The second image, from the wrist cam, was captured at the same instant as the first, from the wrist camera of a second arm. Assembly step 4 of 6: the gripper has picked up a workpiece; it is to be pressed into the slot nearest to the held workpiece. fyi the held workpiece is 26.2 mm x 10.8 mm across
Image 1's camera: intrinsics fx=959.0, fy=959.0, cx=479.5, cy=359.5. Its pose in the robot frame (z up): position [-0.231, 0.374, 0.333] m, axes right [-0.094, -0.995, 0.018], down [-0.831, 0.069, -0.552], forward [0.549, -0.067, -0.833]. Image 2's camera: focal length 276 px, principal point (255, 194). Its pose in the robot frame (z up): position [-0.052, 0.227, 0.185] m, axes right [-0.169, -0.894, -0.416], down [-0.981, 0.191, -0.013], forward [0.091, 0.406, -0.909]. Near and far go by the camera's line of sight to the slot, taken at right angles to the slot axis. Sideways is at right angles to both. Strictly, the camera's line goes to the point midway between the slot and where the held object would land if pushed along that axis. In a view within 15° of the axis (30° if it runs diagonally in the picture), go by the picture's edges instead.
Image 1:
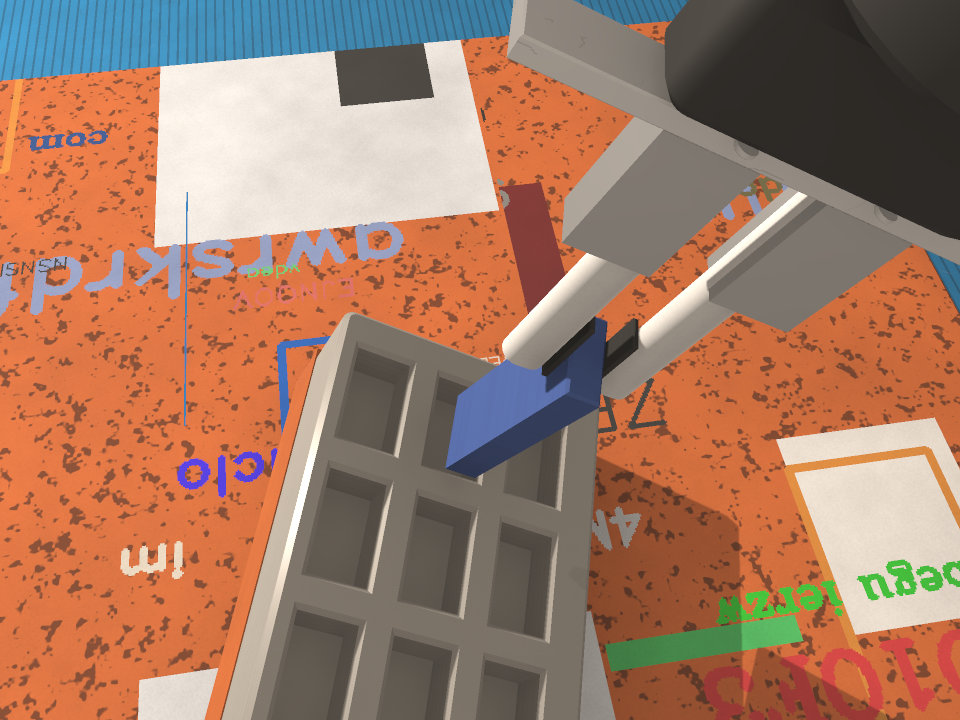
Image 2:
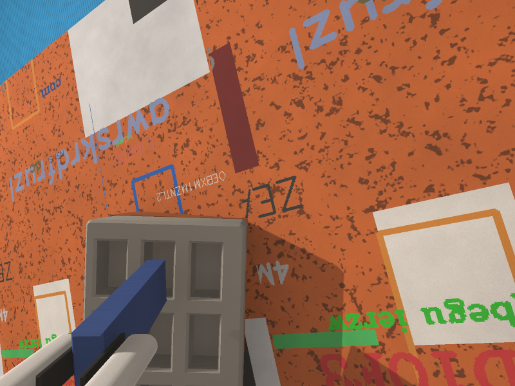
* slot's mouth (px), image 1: (459, 426)
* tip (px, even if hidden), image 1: (465, 437)
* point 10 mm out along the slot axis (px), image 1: (471, 414)
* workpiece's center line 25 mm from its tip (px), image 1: (500, 413)
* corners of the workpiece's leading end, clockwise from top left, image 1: (458, 399), (482, 407), (471, 475), (446, 467)
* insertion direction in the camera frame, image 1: [-0.43, 0.46, 0.78]
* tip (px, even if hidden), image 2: (157, 280)
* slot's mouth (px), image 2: (157, 269)
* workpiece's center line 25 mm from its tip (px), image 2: (142, 299)
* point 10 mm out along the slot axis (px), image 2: (151, 274)
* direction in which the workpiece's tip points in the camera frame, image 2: [-0.04, -0.10, 0.99]
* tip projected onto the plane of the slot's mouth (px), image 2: (159, 278)
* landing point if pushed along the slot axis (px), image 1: (460, 441)
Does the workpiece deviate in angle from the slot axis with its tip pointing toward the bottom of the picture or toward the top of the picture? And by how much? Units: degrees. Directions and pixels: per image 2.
up, 6 degrees
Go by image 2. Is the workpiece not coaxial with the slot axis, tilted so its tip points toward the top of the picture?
yes
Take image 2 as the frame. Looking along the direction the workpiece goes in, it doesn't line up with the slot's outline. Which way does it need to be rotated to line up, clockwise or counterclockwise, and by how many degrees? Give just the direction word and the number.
clockwise 2
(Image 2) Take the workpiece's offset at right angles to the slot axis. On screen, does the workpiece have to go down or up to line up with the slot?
Up
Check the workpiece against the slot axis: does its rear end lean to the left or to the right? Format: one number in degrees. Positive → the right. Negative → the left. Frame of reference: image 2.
2
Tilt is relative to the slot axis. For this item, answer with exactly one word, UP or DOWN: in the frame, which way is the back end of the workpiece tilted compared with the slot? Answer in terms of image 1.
DOWN
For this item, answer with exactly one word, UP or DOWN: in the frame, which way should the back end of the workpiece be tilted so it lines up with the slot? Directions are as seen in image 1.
UP
